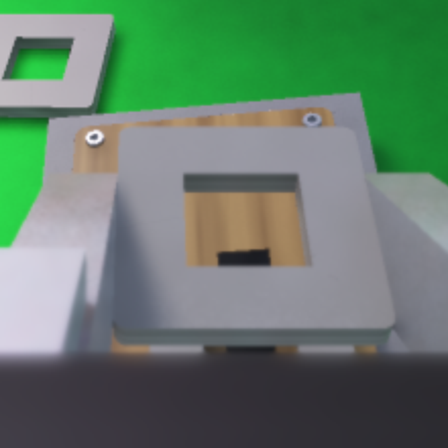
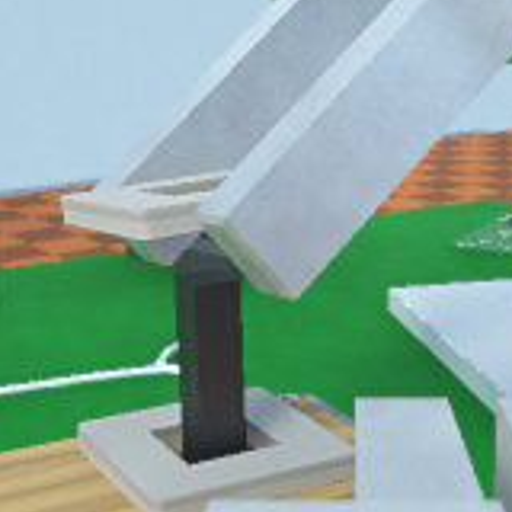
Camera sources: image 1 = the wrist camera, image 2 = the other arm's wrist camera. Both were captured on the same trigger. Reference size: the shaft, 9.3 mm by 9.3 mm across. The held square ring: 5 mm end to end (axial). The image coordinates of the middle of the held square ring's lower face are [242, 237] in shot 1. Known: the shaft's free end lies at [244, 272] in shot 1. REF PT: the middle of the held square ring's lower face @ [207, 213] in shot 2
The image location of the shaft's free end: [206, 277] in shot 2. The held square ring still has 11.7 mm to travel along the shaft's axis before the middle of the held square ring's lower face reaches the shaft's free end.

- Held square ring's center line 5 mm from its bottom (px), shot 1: [244, 218]
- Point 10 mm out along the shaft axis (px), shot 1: [242, 239]
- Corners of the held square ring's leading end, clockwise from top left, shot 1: [119, 147], [349, 147], [391, 346], [113, 346]
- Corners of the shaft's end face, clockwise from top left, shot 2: [173, 274], [219, 268], [240, 279], [194, 286]
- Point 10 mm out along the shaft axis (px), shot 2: [204, 223]
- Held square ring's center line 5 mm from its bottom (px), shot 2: [204, 186]
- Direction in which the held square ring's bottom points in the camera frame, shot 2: [0.10, 0.96, 0.27]
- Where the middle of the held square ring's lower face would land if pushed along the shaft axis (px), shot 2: [210, 276]
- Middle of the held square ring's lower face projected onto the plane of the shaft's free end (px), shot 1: [245, 275]

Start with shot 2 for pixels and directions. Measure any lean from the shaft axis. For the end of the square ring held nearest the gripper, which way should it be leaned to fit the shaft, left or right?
right

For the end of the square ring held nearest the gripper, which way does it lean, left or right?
left

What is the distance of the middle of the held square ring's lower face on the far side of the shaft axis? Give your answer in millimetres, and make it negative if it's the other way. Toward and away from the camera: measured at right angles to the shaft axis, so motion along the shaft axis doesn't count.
0

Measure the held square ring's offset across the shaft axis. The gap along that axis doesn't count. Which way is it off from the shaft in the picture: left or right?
Right

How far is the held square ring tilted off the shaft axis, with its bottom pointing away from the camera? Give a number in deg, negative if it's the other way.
-5

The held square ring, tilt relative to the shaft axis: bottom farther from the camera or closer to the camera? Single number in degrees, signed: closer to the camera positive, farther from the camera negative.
5

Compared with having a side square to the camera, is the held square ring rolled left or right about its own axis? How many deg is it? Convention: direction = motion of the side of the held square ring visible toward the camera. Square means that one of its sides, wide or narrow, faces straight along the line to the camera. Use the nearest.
23 degrees right
